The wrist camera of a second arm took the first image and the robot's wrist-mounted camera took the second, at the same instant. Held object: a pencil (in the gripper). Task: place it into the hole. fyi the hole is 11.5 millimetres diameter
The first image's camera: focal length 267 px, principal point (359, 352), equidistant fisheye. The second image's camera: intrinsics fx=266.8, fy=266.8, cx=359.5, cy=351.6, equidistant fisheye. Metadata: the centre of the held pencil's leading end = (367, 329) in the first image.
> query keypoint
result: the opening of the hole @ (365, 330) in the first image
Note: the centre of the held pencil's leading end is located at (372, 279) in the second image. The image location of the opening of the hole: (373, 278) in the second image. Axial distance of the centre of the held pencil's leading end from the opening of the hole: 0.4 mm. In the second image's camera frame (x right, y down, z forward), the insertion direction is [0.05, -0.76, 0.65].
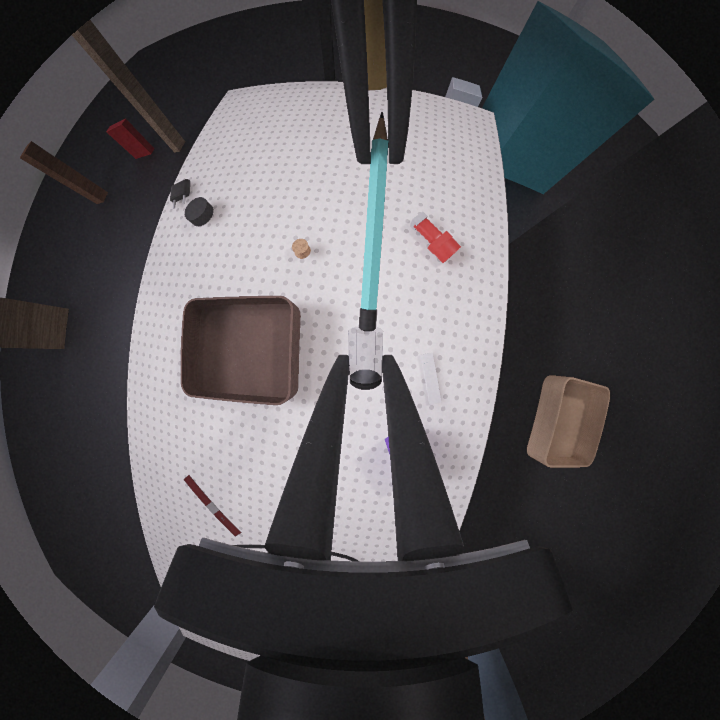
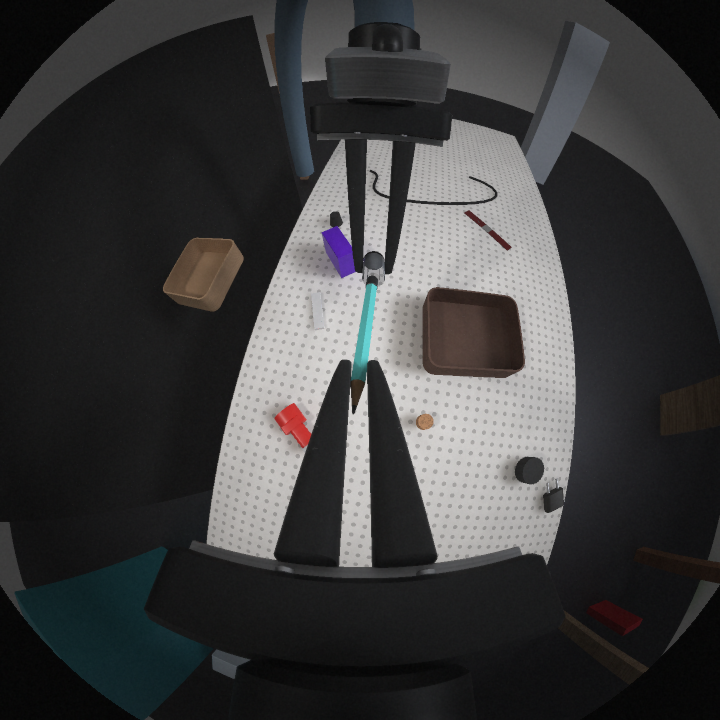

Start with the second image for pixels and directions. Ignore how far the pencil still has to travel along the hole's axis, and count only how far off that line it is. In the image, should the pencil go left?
No

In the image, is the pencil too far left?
Yes

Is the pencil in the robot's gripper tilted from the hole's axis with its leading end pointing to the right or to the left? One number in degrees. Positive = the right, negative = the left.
+4.0

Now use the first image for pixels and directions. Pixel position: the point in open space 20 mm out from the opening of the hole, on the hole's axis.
(365, 296)

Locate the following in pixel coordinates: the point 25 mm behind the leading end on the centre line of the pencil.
(370, 287)

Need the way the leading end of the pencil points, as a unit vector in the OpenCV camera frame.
[-0.06, 0.92, 0.38]

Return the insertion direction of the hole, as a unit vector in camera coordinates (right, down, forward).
[0.01, 0.92, 0.38]

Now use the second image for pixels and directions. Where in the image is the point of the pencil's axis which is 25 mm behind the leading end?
(370, 296)

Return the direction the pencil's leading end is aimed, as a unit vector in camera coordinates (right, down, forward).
[0.11, -0.76, 0.64]

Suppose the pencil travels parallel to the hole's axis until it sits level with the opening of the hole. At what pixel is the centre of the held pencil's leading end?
(372, 279)

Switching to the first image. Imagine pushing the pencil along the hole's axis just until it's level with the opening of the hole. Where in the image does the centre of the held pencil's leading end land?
(367, 330)

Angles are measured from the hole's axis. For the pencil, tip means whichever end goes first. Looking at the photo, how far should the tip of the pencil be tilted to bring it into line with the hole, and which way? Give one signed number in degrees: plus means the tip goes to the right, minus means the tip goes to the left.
4.0°
